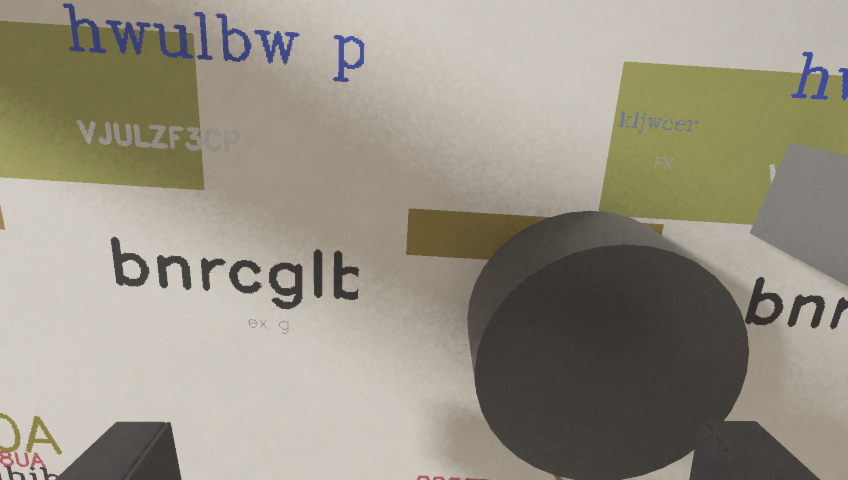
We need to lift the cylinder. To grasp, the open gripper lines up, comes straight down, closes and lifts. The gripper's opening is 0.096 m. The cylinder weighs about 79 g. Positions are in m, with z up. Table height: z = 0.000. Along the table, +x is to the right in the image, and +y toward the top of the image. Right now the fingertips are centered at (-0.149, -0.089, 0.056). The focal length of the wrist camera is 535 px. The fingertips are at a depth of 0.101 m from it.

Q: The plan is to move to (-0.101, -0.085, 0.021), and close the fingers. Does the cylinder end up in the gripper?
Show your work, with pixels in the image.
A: Open fingertips: (431, 354) and (823, 353)
Their height above the table: 0.021 m
Way in: clear.
The fingers overlap it by 0.007 m from their tips.
Width at the pads: 0.063 m
Once gripped, the pads press on it head-on.
Weight: about 79 g
Center of mass: (593, 343), 0.001 m horizontally from the middle of where it's gripped
The pads can hold that.
Answer: Yes
